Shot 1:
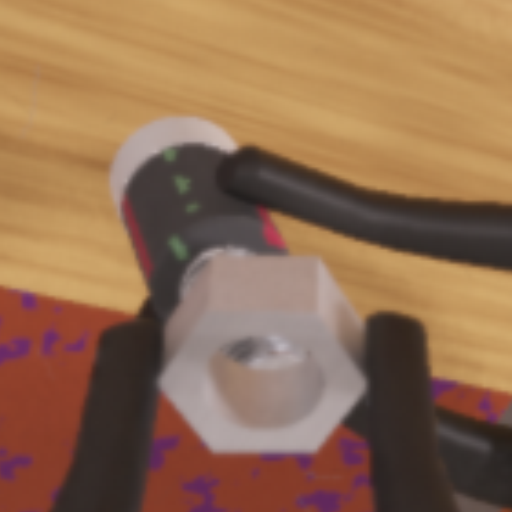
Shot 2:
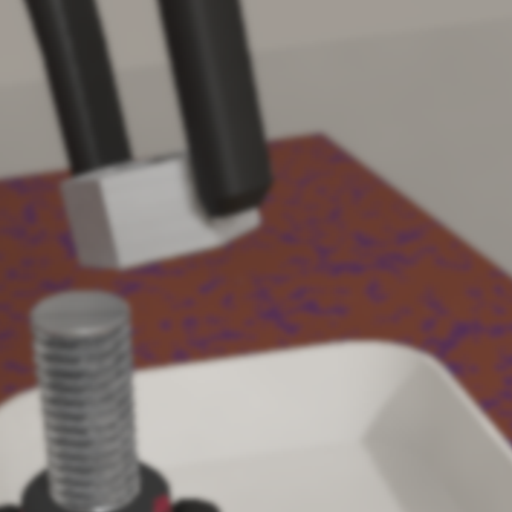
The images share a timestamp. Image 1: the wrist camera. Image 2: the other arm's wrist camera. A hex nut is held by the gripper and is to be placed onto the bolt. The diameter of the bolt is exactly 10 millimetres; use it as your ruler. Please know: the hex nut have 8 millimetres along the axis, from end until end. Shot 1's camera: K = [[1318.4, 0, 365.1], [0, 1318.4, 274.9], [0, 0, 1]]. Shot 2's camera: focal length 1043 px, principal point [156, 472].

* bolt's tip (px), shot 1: [272, 395]
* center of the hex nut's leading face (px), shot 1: [266, 324]
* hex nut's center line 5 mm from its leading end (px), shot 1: [264, 358]
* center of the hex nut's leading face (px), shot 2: [169, 246]
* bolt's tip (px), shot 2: [79, 309]
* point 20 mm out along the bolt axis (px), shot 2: [62, 98]
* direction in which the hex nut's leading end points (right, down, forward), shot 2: [0.22, 0.92, 0.34]
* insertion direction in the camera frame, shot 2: [0.04, 0.83, 0.55]
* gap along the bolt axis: 3.5 mm
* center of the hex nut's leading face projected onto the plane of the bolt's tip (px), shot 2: [170, 279]
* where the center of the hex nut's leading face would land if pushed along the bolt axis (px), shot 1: [256, 304]
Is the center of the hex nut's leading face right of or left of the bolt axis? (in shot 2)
right
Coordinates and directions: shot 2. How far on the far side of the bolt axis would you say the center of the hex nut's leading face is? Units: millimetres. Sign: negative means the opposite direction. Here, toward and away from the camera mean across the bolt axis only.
6.5
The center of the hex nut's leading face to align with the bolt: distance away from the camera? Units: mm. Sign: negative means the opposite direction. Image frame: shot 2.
-6.5
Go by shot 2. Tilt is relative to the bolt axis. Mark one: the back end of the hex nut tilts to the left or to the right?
left
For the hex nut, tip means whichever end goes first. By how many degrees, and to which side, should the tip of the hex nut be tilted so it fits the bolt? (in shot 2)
10° to the left
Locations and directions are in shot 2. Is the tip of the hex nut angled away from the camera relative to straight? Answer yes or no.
no
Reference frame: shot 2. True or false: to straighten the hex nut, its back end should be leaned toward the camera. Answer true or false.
true
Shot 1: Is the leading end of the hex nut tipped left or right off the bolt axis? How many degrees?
right, 17 degrees
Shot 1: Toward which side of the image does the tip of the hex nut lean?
Right
